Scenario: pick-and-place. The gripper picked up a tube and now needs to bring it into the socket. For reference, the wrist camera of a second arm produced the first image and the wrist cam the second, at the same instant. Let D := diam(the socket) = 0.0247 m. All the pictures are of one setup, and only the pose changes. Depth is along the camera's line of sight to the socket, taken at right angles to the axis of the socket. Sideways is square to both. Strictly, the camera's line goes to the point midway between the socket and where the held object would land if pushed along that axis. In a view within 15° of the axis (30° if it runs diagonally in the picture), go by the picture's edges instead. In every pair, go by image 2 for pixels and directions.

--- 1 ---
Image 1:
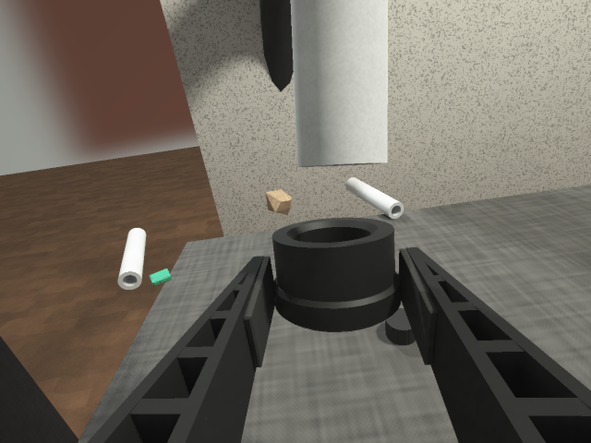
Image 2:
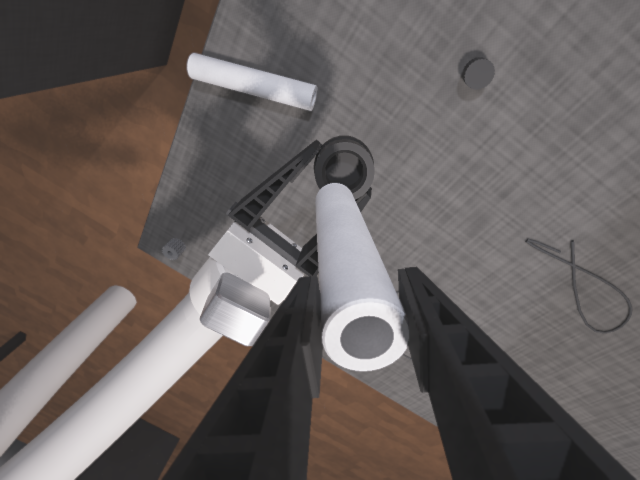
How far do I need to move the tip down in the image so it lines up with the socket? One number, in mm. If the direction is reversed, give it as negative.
-12.9

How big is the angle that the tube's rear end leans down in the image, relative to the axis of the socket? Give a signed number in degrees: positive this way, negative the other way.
-1

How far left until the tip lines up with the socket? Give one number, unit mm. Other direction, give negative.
-6.0
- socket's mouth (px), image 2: (344, 173)
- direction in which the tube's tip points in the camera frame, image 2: [-0.03, -0.39, 0.92]

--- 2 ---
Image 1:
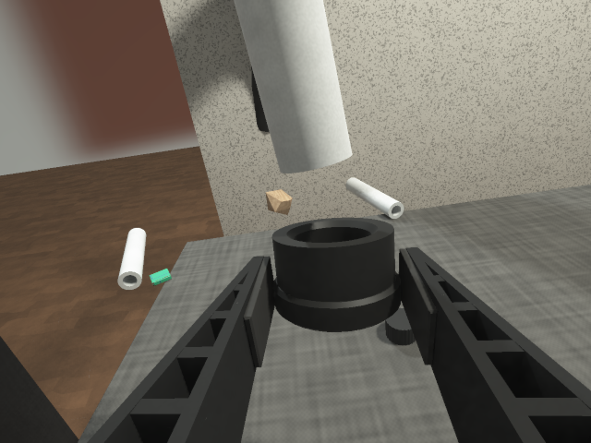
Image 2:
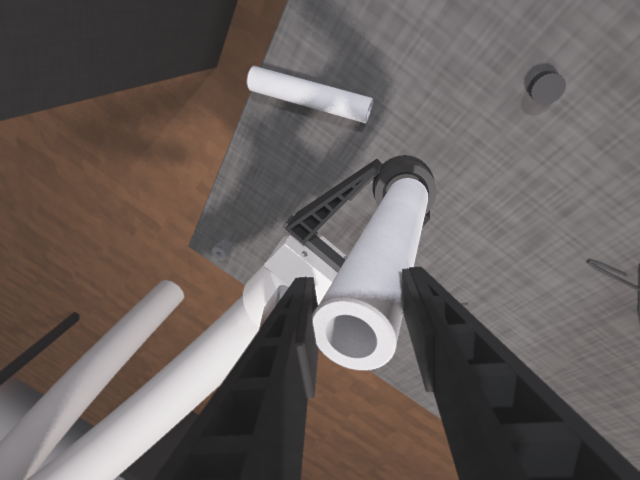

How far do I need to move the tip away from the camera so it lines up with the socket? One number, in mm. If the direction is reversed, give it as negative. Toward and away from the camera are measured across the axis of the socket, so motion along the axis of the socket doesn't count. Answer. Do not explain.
4.1
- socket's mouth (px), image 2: (405, 194)
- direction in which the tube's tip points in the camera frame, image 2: [0.34, -0.40, 0.85]

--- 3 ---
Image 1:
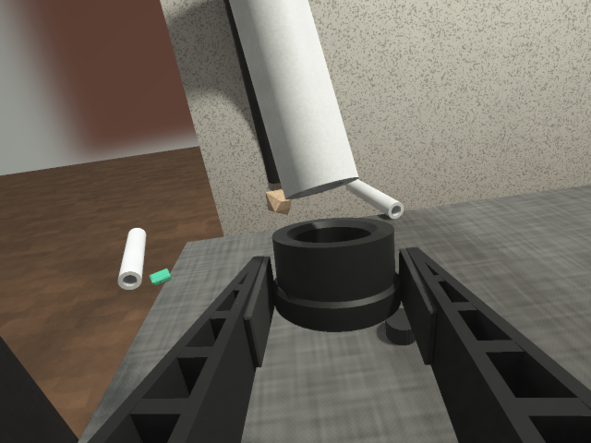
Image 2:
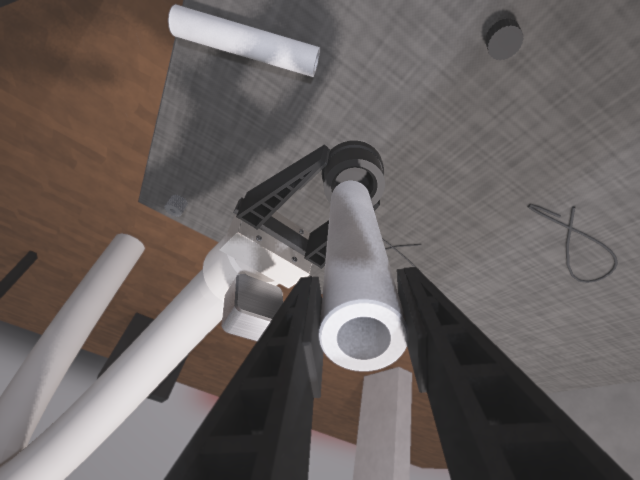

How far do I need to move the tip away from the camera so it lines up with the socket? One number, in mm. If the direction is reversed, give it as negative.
0.0

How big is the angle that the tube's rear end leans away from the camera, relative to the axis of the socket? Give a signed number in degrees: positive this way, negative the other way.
-16

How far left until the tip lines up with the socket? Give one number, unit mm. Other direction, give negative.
-3.1
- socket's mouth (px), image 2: (354, 187)
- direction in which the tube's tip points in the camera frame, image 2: [0.06, -0.40, 0.92]
